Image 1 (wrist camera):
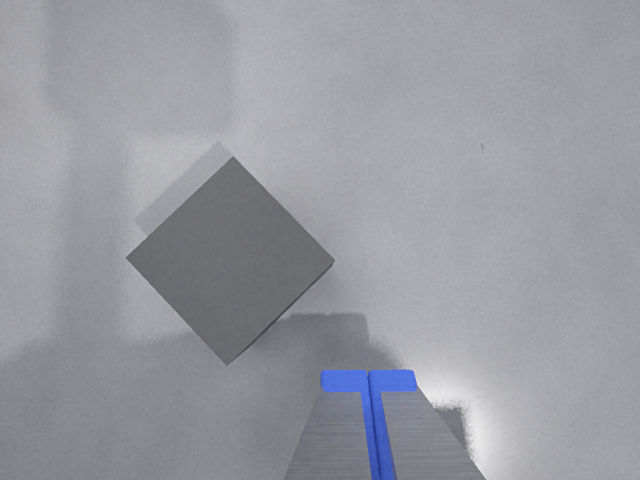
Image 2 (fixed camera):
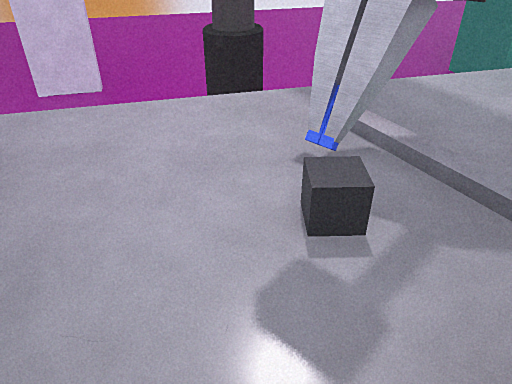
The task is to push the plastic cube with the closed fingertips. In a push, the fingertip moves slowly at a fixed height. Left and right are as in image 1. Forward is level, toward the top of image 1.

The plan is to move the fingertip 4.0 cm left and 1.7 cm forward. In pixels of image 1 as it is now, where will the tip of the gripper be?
(195, 307)

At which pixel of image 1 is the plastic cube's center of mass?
(242, 262)

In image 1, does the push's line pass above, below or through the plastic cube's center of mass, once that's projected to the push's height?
Below it

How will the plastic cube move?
It slides, and turns clockwise by about 45° (seen from above).

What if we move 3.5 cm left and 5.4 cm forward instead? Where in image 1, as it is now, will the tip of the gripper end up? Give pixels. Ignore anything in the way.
(221, 155)

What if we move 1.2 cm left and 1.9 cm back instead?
(315, 465)
